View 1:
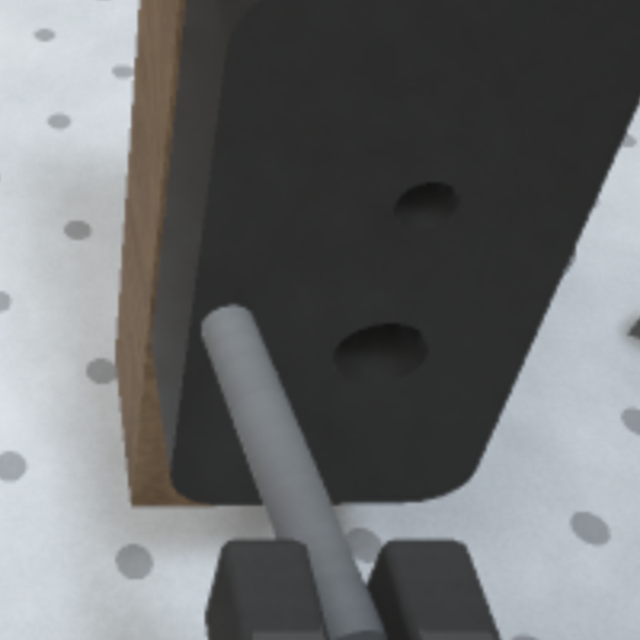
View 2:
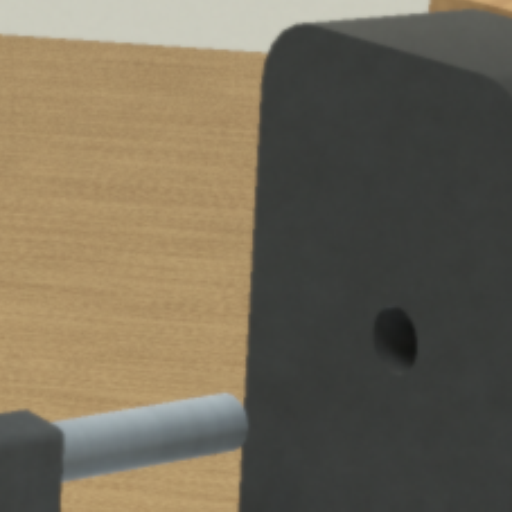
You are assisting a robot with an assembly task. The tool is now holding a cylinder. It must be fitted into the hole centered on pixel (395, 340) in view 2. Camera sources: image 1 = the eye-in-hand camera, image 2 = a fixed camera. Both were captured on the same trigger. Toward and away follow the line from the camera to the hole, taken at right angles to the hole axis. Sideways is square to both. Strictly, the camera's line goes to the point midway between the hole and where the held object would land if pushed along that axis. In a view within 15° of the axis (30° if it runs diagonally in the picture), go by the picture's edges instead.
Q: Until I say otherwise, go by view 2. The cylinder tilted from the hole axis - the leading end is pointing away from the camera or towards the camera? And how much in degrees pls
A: 7 degrees away
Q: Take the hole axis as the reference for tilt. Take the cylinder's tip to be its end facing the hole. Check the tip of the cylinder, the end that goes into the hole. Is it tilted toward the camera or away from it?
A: Away from it
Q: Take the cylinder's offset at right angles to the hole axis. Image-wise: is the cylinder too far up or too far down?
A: Too far down
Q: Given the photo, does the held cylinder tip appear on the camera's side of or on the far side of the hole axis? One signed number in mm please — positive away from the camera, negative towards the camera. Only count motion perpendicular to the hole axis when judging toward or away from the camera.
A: 24.6
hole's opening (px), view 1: [426, 205]
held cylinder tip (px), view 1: [226, 324]
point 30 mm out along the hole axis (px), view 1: [537, 446]
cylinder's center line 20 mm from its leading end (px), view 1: [286, 476]
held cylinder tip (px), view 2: [227, 422]
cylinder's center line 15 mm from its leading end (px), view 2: [120, 441]
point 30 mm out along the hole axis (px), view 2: [148, 377]
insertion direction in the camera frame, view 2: [0.84, -0.05, 0.54]
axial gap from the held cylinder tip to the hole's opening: 4.4 mm
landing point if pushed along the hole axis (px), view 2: [261, 416]
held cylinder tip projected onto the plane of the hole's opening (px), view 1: [220, 295]
